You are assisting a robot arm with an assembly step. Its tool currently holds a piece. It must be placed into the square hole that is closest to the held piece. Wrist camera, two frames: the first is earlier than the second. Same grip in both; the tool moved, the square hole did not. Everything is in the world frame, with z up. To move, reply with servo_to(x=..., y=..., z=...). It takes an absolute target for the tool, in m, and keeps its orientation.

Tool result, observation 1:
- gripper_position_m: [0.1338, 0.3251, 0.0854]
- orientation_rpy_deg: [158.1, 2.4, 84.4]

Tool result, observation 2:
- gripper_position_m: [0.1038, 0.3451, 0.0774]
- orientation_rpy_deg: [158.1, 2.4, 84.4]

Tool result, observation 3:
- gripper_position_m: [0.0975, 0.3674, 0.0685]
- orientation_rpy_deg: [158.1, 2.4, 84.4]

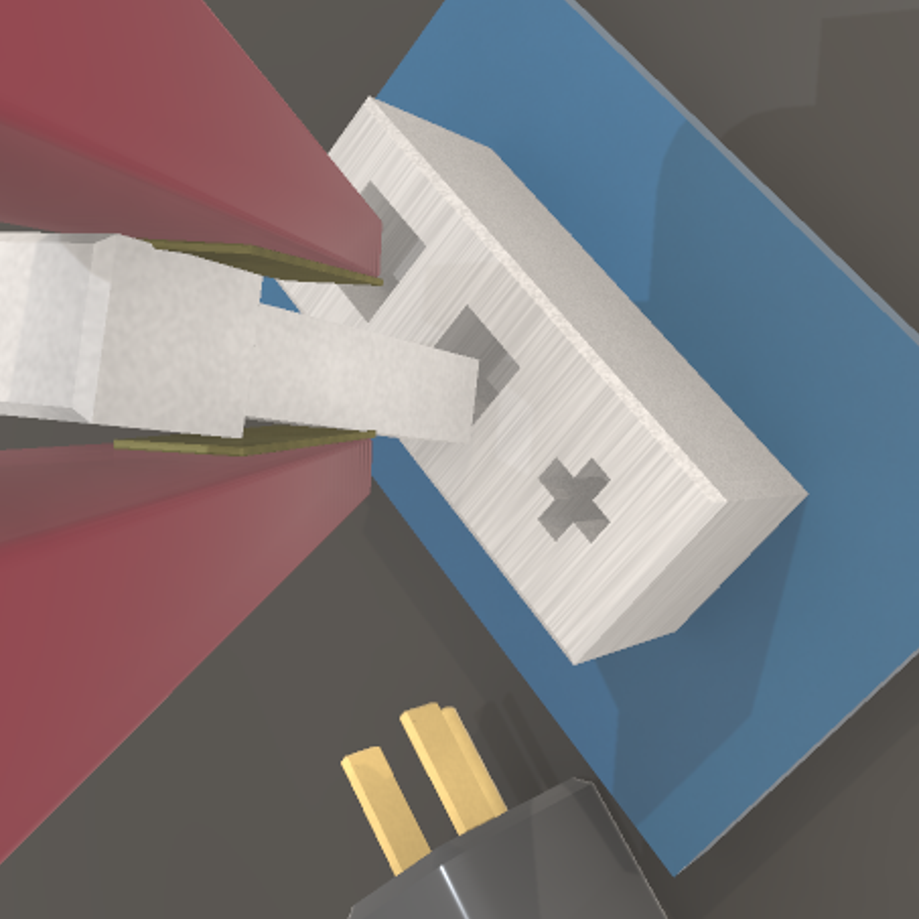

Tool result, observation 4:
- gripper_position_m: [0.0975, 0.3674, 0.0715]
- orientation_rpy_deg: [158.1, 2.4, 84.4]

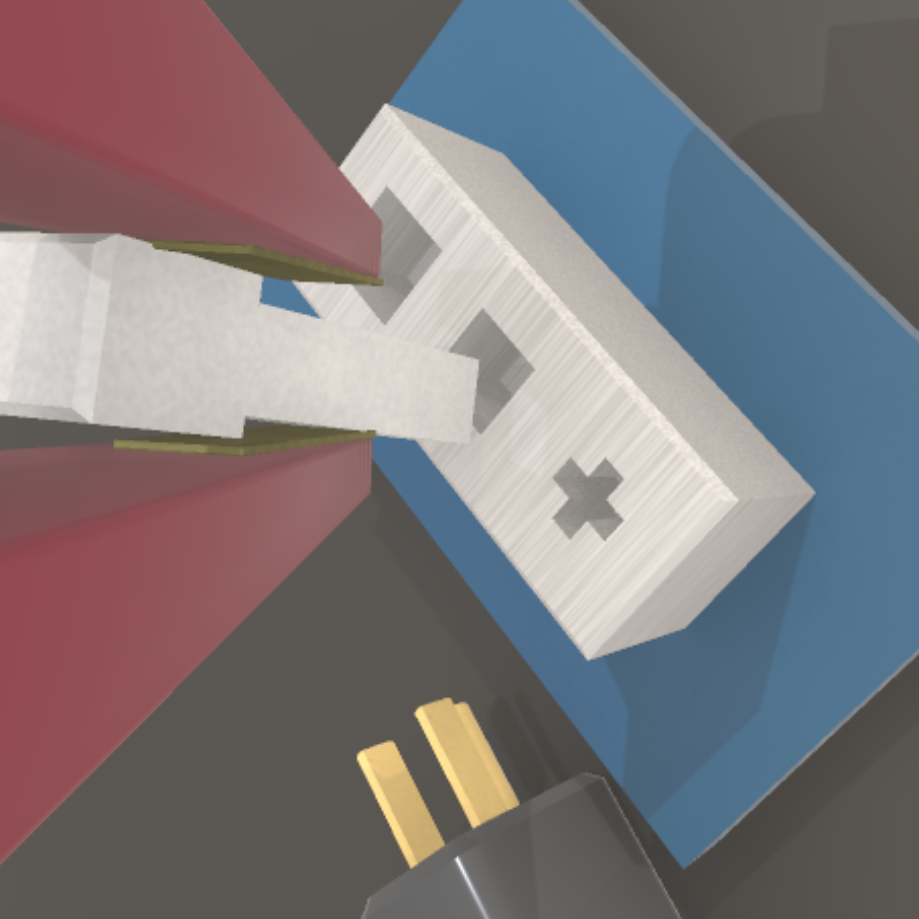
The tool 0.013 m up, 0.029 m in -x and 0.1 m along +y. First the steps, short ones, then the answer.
Now at [0.0975, 0.3674, 0.0715]
Move by [-0.0290, 0.1000, 0.0130]
x: 0.0975 - 0.0290 = 0.0685
y: 0.3674 + 0.1000 = 0.4674
z: 0.0715 + 0.0130 = 0.0845
=> servo_to(x=0.0685, y=0.4674, z=0.0845)

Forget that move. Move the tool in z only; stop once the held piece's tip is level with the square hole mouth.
servo_to(x=0.0975, y=0.3674, z=0.0677)
